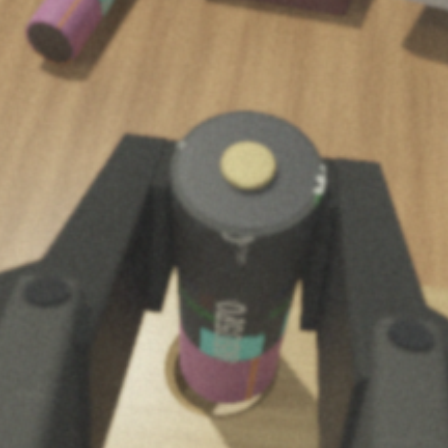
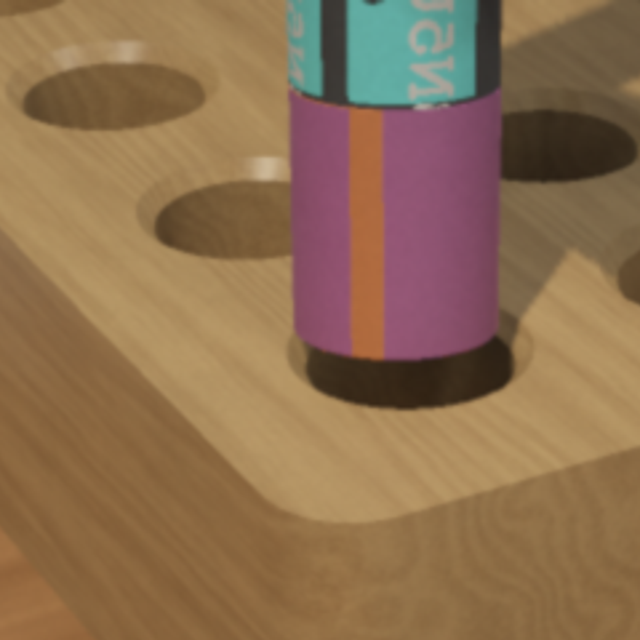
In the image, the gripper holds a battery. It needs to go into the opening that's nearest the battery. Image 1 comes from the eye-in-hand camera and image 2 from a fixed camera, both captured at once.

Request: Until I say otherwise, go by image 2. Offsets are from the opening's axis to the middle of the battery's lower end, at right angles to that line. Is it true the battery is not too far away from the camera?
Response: No
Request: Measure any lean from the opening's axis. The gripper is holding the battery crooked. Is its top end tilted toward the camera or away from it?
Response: away
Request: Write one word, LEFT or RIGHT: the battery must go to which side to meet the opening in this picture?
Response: RIGHT
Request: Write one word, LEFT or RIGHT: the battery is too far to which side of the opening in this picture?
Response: LEFT
